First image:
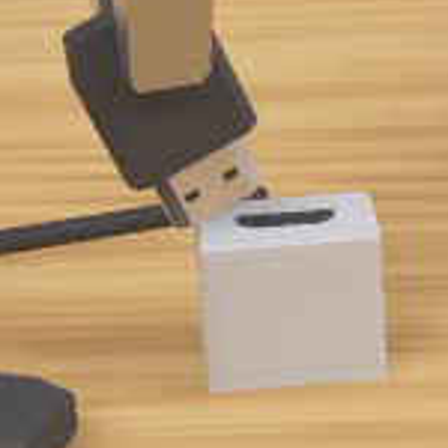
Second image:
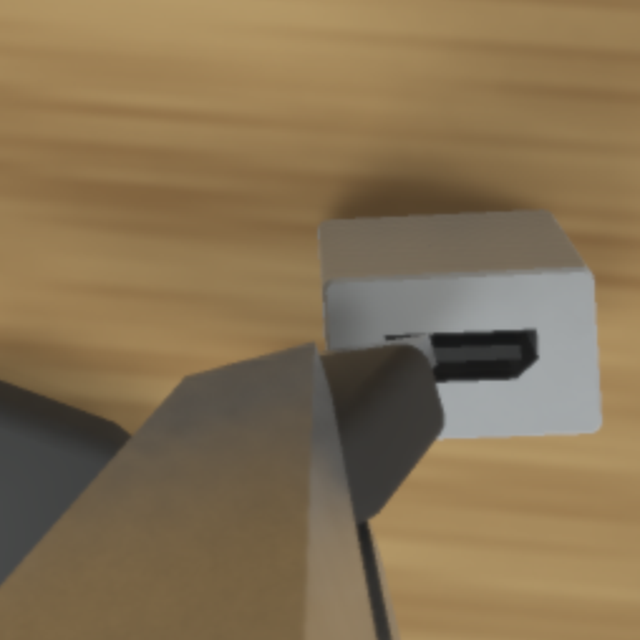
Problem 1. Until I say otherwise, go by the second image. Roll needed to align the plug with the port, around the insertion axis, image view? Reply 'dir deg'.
cw 13.1

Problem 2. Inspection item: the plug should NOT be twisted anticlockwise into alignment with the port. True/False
True

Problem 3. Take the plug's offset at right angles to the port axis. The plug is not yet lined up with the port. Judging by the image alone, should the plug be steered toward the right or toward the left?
Toward the right

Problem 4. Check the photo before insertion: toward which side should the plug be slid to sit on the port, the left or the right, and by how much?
The right, 9.0 mm

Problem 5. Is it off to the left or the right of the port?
left

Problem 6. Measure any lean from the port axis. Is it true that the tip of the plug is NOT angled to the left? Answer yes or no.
yes

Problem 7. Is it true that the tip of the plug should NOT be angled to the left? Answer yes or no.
no

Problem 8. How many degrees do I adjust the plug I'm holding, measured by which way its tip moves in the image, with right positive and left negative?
-21.4°
